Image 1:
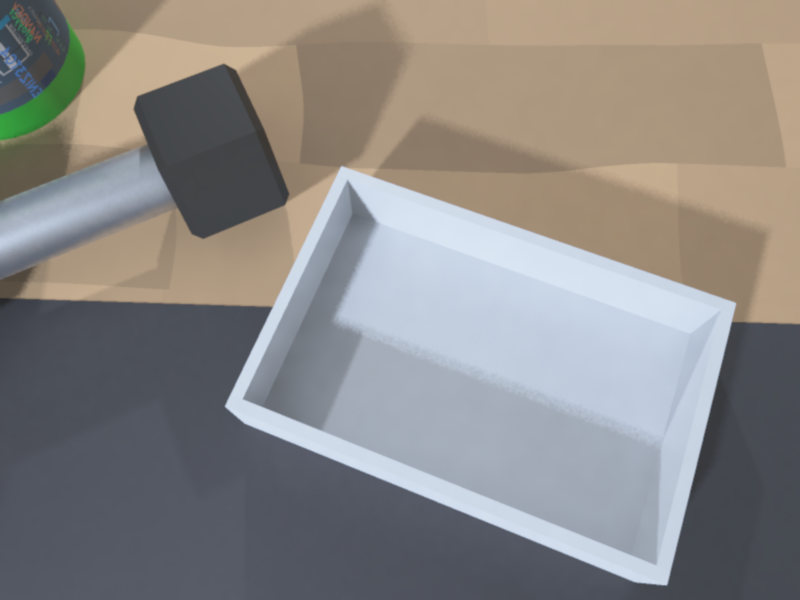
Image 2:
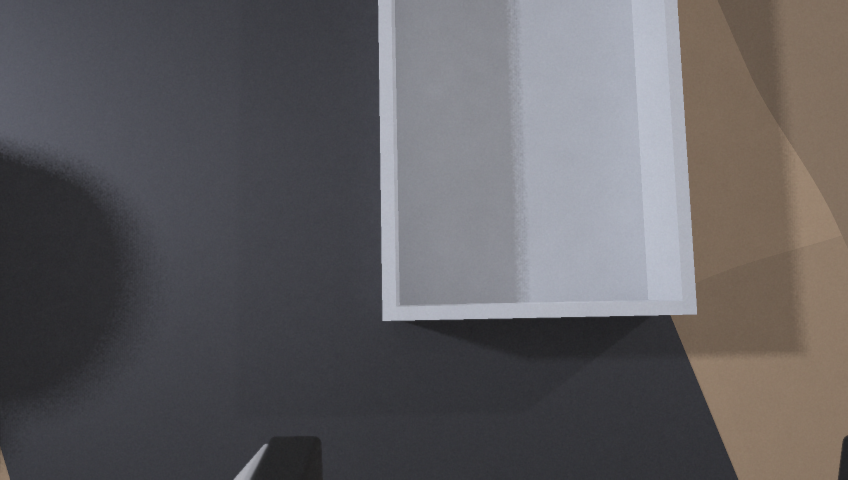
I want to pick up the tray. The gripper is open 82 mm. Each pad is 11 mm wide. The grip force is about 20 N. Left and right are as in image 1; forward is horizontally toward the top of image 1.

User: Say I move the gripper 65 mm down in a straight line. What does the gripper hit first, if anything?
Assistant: Nothing
